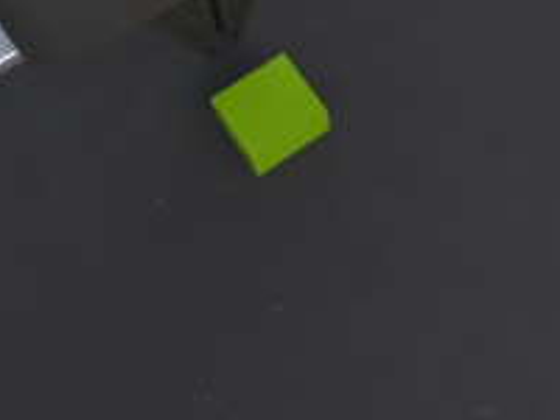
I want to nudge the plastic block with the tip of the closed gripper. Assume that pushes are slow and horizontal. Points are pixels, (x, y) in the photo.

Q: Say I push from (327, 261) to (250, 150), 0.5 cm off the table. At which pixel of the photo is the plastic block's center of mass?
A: (270, 114)

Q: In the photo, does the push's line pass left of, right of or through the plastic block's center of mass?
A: Left of it

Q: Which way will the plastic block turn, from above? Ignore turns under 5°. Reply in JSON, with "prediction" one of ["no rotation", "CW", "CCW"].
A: {"prediction": "CW"}
